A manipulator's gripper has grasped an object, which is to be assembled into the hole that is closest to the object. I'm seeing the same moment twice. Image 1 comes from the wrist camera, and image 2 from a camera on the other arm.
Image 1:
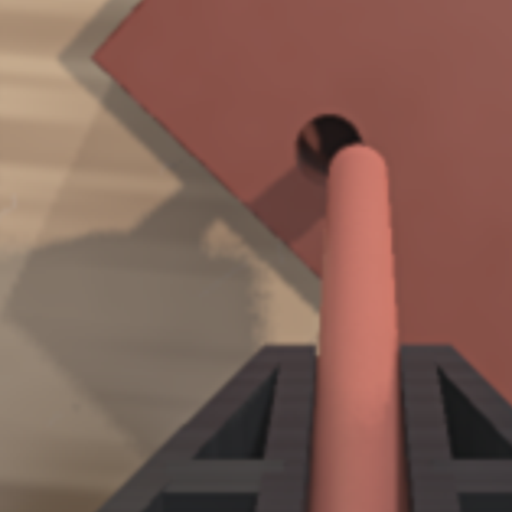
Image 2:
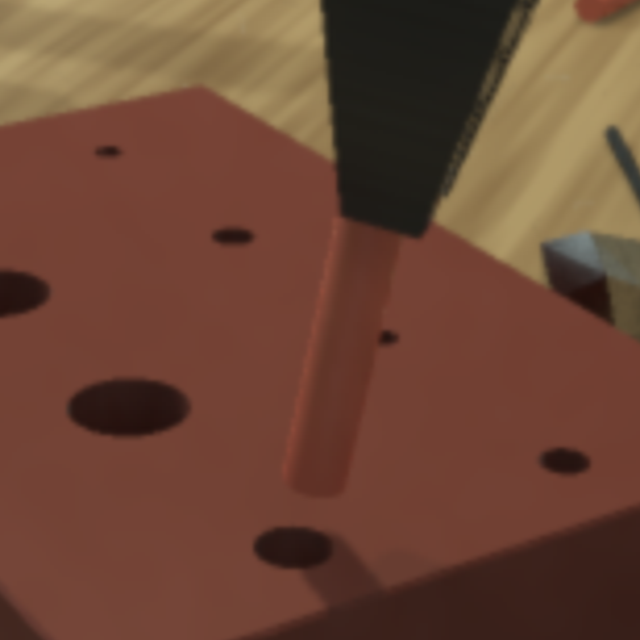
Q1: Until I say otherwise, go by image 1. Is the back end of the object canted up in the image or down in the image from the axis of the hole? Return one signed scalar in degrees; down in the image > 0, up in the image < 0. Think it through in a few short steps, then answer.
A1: Tip at [357, 174]
30 mm back along its center line: [357, 385]
If it were straight, that would be at [353, 308]
The difference has a component of 80.4 px down in the image
At about 16.3 px/mm, that's 80.4 / 16.3 = 4.9 mm
Its back end leans asin(4.9 / 30) = 9° that way, so its tip points up in the image
Final answer: 9
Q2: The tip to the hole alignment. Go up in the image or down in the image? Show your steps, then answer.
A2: Tip at [357, 174], hole at [329, 150]
Gap along the axis ≈ 5.3 mm
Pushed straight in, it lands at [358, 159]
Its miss has a component of 8.8 px down in the image
Scale that way ≈ 10.24 px/mm
Offset = 8.8 / 10.24 = 0.9 mm
Final answer: up
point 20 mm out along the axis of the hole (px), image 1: [319, 216]
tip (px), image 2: [314, 480]
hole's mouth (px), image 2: [293, 547]
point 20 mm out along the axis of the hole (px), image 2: [298, 342]
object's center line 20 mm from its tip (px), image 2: [358, 279]
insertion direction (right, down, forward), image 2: [-0.01, 0.89, 0.46]
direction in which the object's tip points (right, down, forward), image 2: [-0.17, 0.86, 0.49]
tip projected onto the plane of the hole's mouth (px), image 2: [312, 531]
